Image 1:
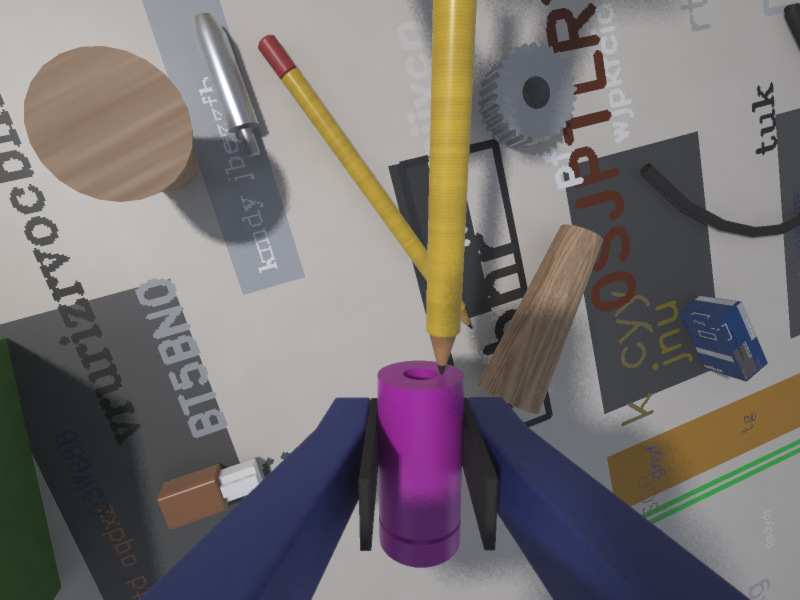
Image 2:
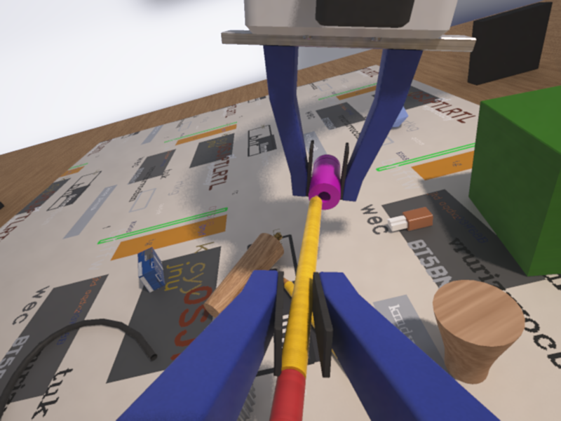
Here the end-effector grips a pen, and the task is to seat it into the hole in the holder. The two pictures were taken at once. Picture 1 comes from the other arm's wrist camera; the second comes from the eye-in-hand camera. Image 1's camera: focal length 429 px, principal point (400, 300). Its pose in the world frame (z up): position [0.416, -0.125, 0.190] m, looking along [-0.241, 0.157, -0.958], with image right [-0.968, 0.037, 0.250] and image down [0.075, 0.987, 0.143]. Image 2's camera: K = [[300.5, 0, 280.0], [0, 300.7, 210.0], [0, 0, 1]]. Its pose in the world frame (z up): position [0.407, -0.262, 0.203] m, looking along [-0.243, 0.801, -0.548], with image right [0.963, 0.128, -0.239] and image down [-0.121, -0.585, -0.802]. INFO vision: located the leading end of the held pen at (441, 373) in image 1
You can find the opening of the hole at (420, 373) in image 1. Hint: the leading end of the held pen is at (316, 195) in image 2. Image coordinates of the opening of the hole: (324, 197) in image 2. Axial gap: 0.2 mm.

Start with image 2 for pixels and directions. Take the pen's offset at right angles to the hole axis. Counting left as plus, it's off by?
5.1 mm
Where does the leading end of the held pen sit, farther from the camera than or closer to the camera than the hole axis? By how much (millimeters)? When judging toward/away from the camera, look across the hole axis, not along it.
0.8 mm closer
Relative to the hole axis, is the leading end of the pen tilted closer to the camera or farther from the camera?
farther
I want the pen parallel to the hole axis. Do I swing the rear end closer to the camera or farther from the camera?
farther
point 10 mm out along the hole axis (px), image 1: (420, 334)
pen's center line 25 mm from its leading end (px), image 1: (444, 276)
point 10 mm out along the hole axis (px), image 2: (323, 205)
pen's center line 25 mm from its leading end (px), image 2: (314, 211)
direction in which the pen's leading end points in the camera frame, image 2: [0.16, -0.43, 0.89]
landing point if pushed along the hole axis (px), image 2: (316, 195)
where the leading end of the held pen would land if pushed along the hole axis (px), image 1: (441, 374)
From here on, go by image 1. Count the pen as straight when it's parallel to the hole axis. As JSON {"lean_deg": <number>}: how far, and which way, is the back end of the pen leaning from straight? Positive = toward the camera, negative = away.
{"lean_deg": 10}
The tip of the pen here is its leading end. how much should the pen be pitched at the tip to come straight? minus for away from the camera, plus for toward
+10°
